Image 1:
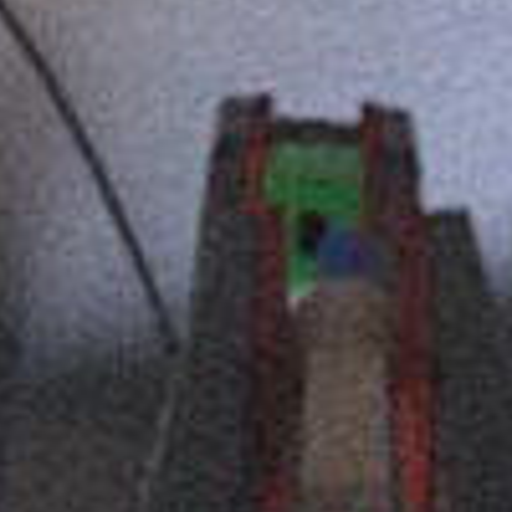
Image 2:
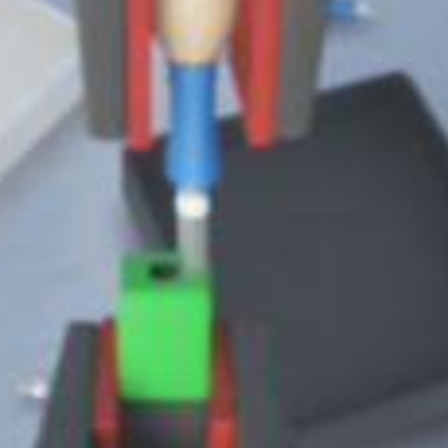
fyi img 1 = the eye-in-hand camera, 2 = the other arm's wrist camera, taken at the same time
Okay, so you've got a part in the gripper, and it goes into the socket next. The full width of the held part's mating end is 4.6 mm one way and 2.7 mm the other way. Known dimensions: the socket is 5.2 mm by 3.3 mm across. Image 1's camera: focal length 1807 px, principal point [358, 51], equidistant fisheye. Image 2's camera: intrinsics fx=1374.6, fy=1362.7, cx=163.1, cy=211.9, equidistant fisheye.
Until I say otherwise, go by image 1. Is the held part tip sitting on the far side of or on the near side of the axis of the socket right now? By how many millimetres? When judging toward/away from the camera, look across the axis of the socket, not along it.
0 mm
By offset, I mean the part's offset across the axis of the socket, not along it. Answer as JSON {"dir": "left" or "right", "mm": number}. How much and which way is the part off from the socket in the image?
{"dir": "right", "mm": 3}
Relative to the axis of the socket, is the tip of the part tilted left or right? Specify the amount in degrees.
right, 1°
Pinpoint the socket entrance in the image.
[311, 234]
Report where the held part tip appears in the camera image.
[343, 237]
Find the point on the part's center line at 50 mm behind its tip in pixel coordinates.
[346, 459]
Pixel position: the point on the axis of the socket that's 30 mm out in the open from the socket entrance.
[310, 347]
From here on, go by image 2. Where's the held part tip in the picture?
[192, 270]
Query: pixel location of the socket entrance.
[163, 271]
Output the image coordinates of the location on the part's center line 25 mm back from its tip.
[192, 40]
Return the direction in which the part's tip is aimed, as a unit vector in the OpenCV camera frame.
[0.01, 0.93, 0.37]
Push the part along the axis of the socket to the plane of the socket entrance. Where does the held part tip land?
[192, 271]
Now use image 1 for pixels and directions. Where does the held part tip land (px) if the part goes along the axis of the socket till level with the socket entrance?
[343, 236]
